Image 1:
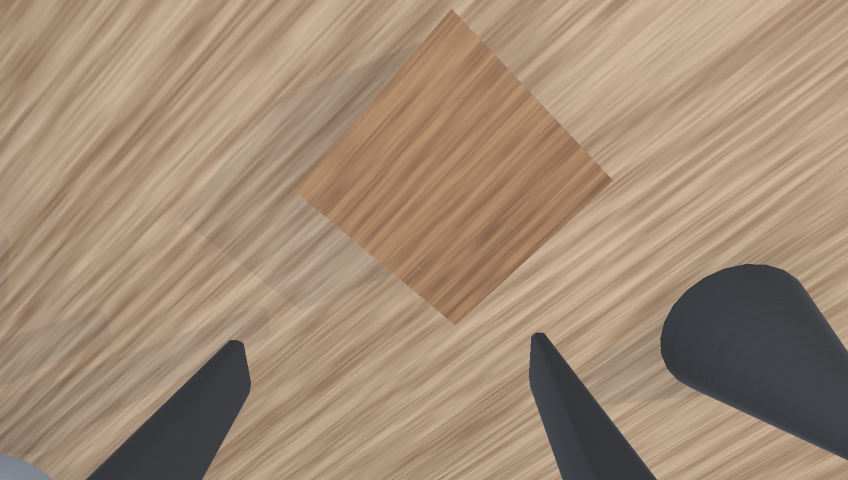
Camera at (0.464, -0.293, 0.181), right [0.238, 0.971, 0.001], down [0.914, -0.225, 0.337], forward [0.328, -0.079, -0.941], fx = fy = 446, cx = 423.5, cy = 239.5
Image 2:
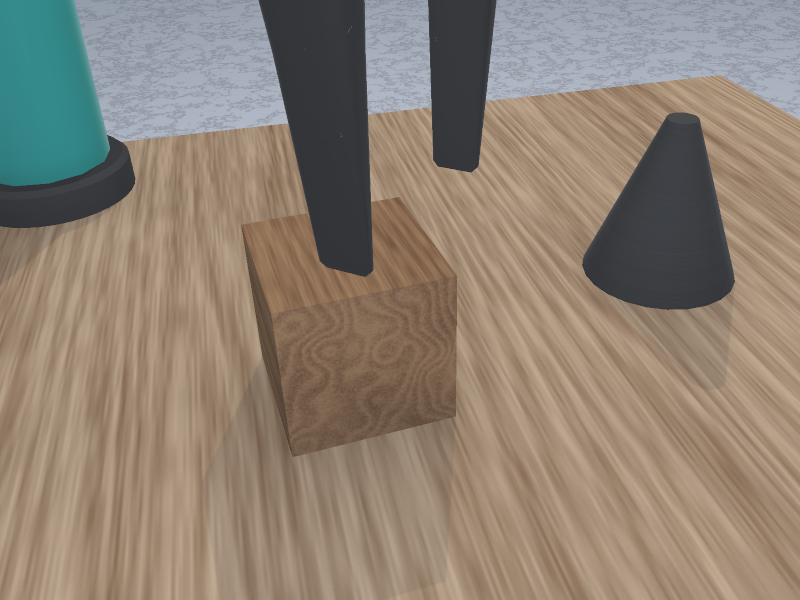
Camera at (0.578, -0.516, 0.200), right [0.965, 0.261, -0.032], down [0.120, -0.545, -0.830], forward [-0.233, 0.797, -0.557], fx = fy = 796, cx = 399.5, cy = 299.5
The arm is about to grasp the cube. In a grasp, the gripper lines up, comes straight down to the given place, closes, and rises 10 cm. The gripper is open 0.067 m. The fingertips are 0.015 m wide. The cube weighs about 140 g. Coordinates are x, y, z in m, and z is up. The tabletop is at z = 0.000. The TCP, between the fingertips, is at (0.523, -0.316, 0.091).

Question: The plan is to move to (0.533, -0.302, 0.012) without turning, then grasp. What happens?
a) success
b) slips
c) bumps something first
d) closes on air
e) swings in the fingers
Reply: b
